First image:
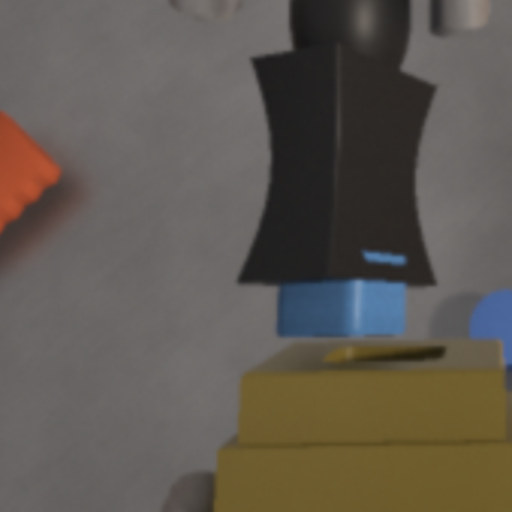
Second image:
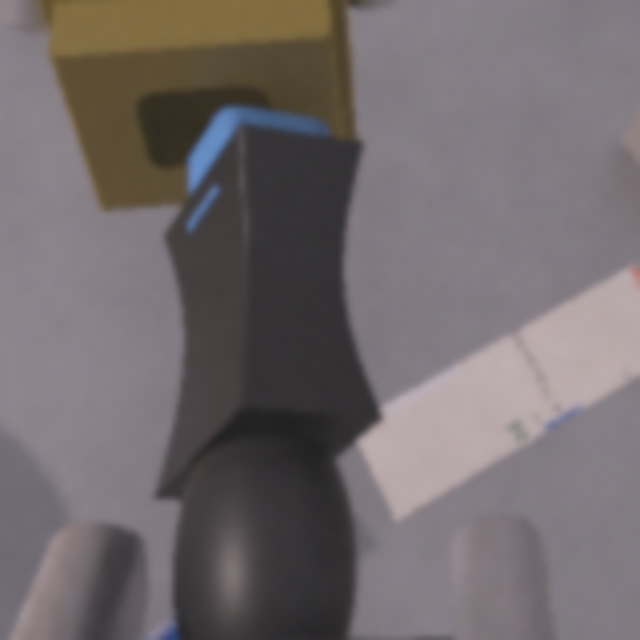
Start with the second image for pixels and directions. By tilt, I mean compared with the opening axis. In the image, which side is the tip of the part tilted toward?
Left

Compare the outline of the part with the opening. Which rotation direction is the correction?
Counterclockwise

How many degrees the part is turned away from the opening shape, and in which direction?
26° clockwise

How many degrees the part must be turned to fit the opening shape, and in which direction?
26° counterclockwise

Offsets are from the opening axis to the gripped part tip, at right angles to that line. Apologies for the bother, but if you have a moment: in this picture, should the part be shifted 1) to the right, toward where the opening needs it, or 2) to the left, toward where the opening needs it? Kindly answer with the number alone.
2

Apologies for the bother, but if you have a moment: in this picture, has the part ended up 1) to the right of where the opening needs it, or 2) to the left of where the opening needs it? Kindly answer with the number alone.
1

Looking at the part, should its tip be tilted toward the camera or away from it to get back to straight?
away

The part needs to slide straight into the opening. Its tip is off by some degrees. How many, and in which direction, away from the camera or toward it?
6 degrees, toward the camera.

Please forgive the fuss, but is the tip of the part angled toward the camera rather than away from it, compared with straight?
Yes
